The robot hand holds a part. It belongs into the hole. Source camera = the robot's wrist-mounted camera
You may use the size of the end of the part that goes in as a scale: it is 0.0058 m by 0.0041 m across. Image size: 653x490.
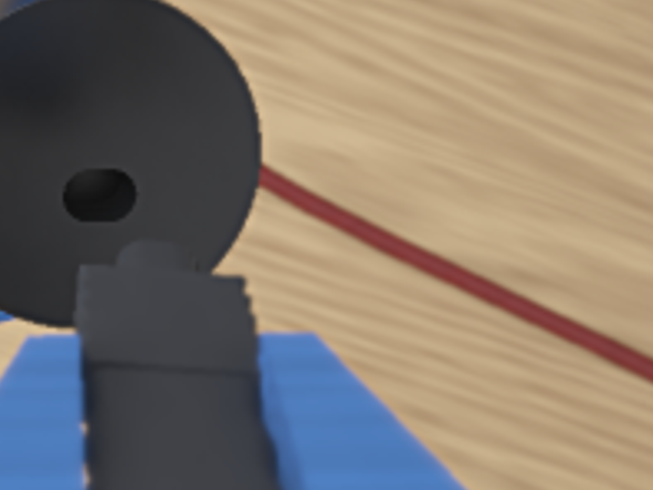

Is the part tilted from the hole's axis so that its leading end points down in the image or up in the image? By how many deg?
up, 2 degrees

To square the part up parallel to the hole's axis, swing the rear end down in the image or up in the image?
up

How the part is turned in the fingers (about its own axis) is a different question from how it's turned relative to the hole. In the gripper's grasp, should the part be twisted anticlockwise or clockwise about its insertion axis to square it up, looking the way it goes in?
Anticlockwise

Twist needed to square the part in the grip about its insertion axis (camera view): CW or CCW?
CCW

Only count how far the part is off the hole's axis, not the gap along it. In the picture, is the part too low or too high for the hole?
It's too high in the picture.

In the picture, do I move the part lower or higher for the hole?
Move it lower in the picture.

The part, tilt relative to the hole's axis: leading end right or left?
right

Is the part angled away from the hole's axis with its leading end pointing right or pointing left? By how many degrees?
right, 11 degrees
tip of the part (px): [155, 266]
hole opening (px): [100, 195]
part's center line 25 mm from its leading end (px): [179, 454]
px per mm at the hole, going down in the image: 10.9
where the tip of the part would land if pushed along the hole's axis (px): [94, 174]
